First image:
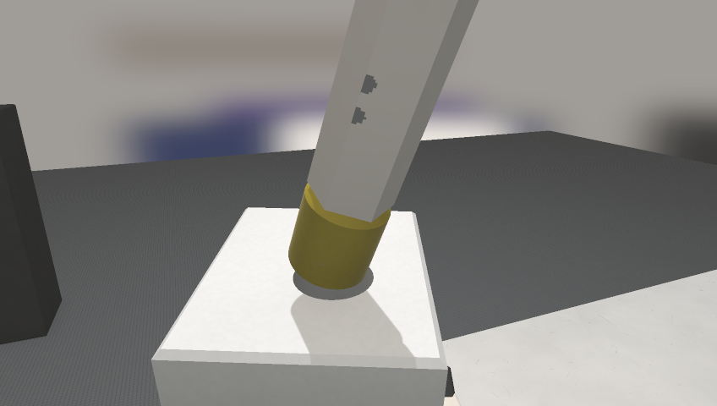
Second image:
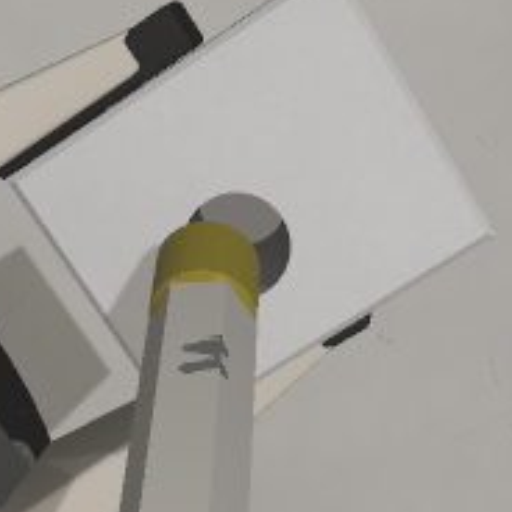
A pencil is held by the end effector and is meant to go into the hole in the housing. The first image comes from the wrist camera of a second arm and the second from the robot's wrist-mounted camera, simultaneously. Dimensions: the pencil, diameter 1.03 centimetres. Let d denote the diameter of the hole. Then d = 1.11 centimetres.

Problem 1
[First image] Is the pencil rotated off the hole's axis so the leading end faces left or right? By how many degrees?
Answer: Left, 15°
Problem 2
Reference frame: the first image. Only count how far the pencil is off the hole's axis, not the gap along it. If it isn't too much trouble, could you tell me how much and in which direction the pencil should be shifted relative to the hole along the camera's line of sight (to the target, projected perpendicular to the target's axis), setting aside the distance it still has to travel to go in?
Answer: 3 mm away from the camera
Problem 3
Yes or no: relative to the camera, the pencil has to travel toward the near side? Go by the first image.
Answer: No
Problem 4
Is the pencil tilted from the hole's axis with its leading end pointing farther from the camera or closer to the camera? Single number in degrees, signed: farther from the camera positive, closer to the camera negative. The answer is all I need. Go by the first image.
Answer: +13
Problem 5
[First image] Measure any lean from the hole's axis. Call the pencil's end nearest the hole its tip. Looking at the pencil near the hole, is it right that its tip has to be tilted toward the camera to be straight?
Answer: Yes
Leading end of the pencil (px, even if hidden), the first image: (326, 264)
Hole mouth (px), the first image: (333, 276)
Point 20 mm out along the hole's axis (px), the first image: (332, 133)
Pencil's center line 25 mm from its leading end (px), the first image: (388, 82)
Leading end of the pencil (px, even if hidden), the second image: (208, 262)
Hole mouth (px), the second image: (236, 247)
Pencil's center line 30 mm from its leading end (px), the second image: (190, 439)
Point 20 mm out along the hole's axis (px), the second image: (231, 283)
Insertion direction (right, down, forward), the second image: [0.01, -0.33, 0.94]
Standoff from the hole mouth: 4 mm
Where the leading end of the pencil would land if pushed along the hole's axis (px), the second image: (209, 256)
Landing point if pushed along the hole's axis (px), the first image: (326, 287)
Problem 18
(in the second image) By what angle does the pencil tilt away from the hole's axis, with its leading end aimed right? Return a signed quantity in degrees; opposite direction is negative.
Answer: +1
